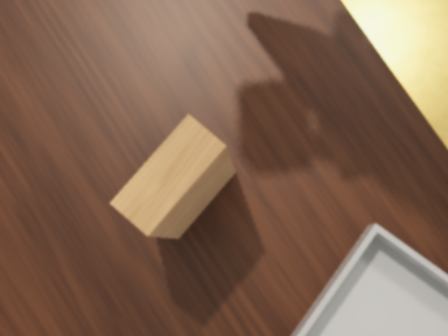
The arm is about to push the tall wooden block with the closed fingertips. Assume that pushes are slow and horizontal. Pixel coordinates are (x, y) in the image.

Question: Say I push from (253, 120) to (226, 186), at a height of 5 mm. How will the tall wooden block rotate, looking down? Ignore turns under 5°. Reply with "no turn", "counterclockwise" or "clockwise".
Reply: clockwise
